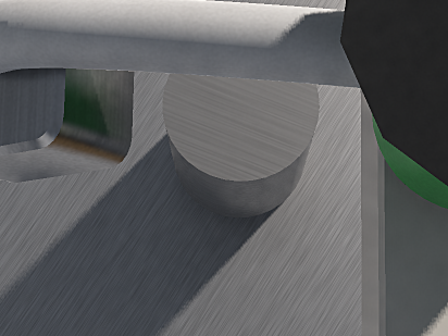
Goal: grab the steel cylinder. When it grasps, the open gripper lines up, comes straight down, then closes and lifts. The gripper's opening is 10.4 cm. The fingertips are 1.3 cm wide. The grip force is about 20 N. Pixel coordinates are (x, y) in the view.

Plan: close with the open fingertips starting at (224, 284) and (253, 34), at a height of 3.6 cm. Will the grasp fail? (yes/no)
no
